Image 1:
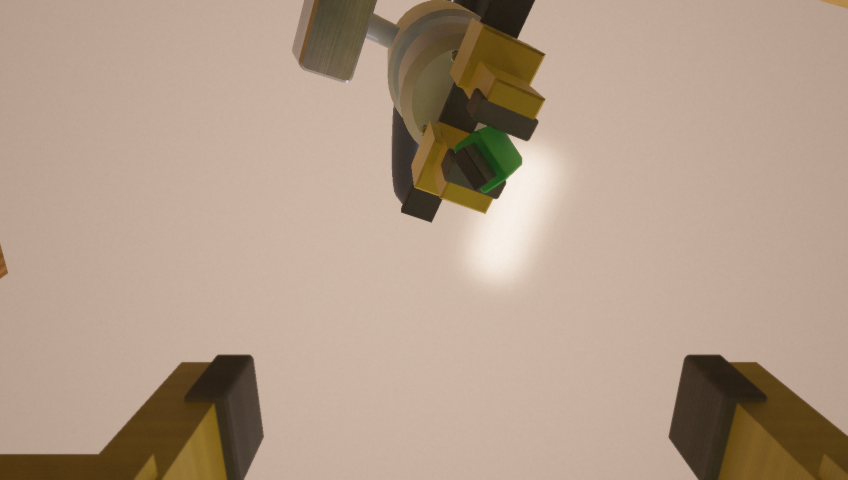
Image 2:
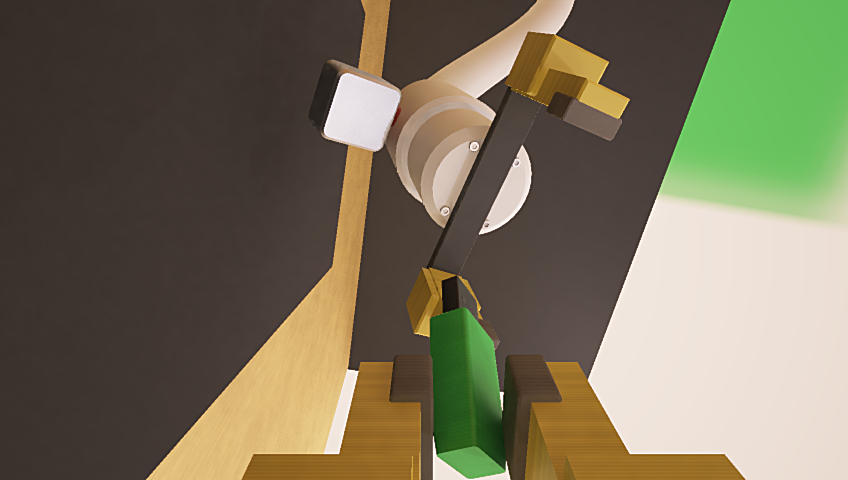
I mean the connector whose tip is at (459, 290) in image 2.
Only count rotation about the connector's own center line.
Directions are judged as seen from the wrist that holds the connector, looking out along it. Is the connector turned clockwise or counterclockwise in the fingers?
Counterclockwise

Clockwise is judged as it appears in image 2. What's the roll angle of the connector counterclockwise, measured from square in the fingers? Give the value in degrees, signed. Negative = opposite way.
29

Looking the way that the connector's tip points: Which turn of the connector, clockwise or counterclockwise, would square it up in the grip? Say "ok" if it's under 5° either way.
Clockwise
